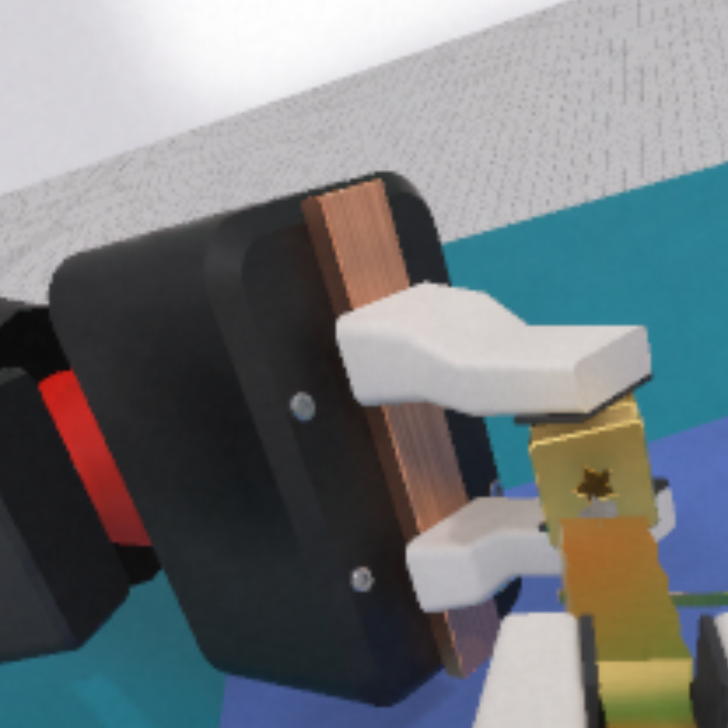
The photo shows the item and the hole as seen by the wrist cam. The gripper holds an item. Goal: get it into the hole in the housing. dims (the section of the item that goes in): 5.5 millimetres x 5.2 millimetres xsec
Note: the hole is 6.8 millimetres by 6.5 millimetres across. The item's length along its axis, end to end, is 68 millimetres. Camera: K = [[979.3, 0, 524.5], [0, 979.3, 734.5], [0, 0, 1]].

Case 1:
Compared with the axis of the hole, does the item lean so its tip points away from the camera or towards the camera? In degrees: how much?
4° towards
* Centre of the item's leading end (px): [598, 511]
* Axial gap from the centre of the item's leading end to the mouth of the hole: 12 mm
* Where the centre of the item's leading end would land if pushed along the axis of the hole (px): [594, 485]
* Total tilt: 4°
